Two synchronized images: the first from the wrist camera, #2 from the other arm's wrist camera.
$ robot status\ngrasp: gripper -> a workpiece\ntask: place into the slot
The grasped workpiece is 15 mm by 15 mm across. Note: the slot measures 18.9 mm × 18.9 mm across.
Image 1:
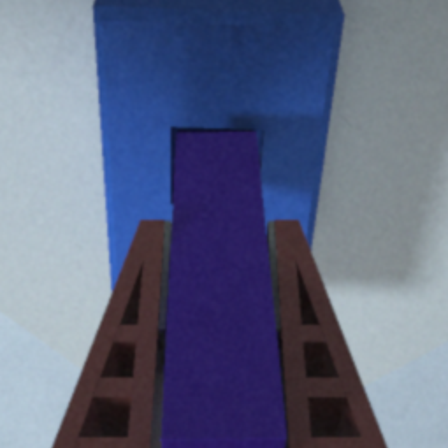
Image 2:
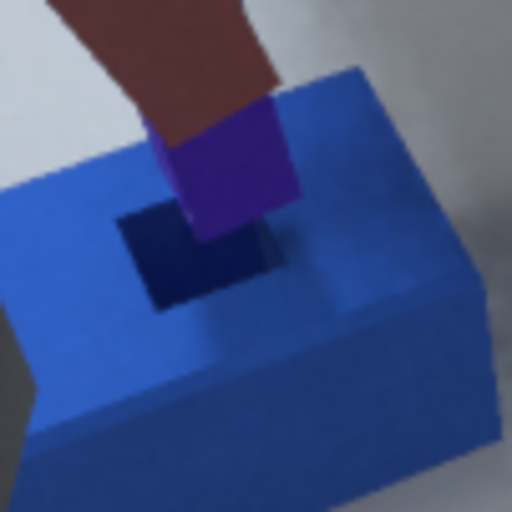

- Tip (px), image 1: [216, 164]
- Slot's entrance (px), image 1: [216, 168]
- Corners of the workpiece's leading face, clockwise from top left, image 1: [176, 131], [256, 131], [253, 195], [179, 196]
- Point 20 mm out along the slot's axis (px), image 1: [216, 224]
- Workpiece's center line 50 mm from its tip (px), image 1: [221, 361]
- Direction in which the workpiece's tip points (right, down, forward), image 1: [-0.02, -0.65, 0.76]
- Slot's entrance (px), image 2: [200, 241]
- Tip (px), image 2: [231, 184]
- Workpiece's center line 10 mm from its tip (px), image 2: [215, 136]
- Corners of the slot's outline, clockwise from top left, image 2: [113, 218], [242, 172], [288, 264], [156, 314]
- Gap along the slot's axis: 9 mm
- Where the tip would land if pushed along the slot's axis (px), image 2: [242, 225]
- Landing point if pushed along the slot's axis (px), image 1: [216, 142]
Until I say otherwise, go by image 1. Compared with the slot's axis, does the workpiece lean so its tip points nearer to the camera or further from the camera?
Nearer
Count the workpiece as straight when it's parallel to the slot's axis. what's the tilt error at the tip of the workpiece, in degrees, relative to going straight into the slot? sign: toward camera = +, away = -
+3°
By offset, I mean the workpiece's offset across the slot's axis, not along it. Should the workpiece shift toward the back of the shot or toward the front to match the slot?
Toward the back
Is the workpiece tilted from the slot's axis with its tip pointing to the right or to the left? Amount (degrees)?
Left, 1°
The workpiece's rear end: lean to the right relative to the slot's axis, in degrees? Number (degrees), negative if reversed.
1
